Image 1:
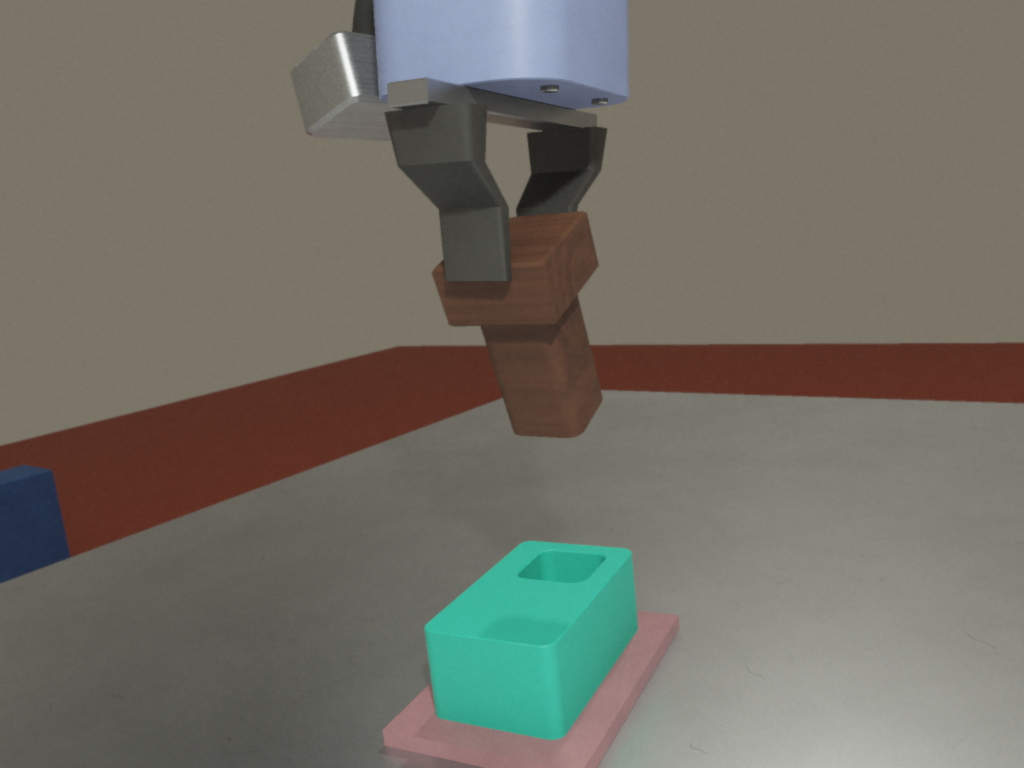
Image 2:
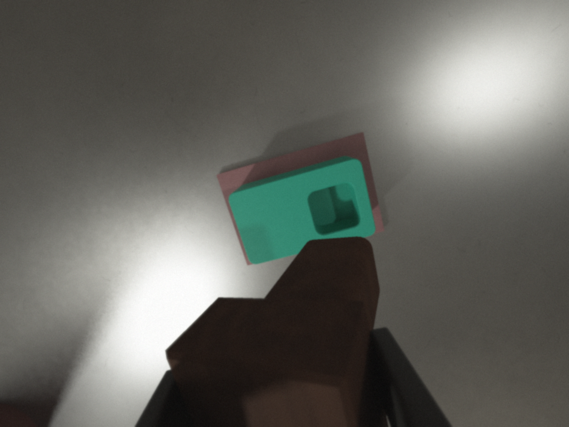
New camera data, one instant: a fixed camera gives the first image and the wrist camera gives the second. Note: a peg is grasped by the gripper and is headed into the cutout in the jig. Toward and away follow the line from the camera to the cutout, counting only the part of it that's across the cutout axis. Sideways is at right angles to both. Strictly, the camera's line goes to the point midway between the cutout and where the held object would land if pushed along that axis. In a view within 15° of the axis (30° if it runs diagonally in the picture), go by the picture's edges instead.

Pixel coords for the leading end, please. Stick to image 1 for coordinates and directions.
[558, 414]
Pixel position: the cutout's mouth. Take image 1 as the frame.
[561, 565]
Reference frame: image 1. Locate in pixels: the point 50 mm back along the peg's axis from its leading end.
[521, 281]
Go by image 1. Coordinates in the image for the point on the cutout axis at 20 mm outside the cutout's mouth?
[556, 512]
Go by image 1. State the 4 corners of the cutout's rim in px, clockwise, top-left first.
[513, 576], [543, 548], [608, 554], [582, 583]
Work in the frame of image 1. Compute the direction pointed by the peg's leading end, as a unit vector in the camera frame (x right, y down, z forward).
[0.26, 0.83, 0.49]
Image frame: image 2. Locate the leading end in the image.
[340, 269]
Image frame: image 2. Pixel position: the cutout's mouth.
[334, 209]
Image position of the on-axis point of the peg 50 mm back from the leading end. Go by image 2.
[293, 380]
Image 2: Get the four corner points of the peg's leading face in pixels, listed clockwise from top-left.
[301, 240], [370, 235], [381, 299], [315, 298]
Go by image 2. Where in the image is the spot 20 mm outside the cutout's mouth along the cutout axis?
[339, 218]
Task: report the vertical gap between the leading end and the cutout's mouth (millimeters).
57.9 mm
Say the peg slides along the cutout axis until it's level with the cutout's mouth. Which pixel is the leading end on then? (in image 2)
[325, 225]
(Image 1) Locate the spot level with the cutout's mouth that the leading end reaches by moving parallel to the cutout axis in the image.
[574, 575]
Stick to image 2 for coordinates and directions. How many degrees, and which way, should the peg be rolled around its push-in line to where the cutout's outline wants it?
2.4° counterclockwise.
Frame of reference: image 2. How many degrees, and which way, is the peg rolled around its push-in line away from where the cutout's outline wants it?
2.4° clockwise.
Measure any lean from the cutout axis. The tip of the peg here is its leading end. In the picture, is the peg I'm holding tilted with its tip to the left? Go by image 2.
No
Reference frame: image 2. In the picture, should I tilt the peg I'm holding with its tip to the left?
Yes
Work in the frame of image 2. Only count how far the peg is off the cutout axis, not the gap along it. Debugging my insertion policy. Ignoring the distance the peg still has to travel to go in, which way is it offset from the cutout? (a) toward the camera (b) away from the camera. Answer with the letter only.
b
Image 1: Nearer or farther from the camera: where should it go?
farther
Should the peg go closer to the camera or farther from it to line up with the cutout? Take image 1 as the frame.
Farther
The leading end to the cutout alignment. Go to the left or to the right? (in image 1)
left
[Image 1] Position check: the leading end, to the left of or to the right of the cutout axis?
right
